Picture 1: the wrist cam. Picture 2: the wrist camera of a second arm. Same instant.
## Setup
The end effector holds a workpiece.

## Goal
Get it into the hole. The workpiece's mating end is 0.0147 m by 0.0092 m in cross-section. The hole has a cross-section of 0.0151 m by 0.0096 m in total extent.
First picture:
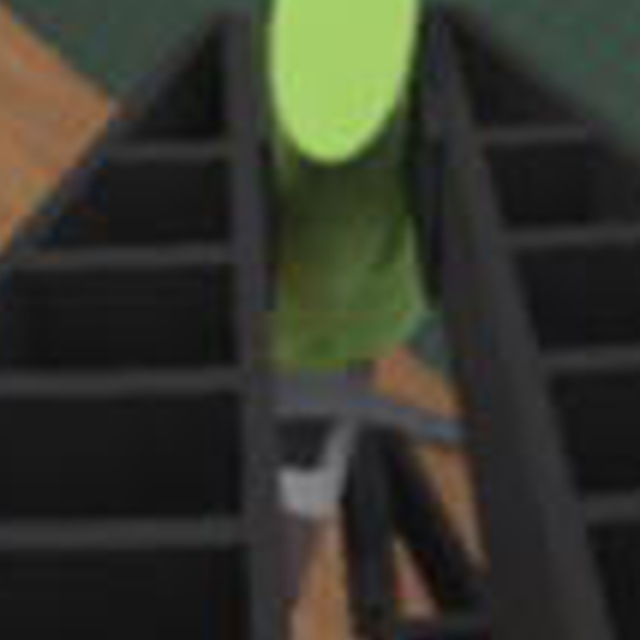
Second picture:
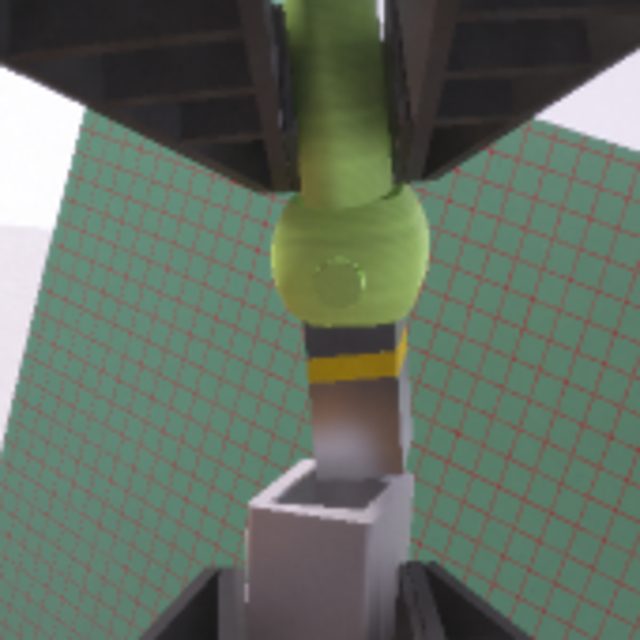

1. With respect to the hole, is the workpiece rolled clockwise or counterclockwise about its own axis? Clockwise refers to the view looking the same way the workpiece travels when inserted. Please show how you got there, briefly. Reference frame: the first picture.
Across its leading end, its midline runs from (274, 346) to (374, 357)
Matched to the hole, that would run from (276, 339) to (372, 364)
So it's rolled about 8° counterclockwise
Final answer: counterclockwise
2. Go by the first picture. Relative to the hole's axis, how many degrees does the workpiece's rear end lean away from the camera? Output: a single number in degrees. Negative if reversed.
-6
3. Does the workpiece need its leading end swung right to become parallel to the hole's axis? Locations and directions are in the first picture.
no
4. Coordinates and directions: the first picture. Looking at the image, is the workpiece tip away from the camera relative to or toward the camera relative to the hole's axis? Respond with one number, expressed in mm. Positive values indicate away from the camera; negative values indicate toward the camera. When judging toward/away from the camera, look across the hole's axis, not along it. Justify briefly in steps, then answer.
The first picture: leading end at (324, 352), hole at (282, 403)
The second picture: leading end at (367, 459), hole at (335, 488)
Let g be the gap along the axis, d the offset away from the first picture's camera, and s the offset to the right in the first picture
s ≈ 2.3 mm
In the first picture it looks 5.3 mm out along the axis: 0.48 g + 0.88 d - 0.01 s = 5.3
In the second picture it looks 3.5 mm out along the axis: 0.95 g + 0.29 d - 0.08 s = 3.5
Solving: g = 2.4 mm, d = 4.7 mm
Final answer: 4.7
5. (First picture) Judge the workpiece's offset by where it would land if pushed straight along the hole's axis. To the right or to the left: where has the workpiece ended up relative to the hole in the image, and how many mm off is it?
To the right, 2.3 mm
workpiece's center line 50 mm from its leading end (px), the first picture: (342, 41)
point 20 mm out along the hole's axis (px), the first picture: (314, 288)
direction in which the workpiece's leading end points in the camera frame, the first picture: [0.03, 0.63, 0.77]
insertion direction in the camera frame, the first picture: [-0.09, 0.69, 0.72]
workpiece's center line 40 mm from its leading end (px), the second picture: (340, 100)
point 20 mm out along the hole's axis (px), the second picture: (344, 308)
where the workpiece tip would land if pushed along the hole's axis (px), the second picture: (366, 479)
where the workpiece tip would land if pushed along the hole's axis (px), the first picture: (320, 365)
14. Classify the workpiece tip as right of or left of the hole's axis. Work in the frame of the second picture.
right
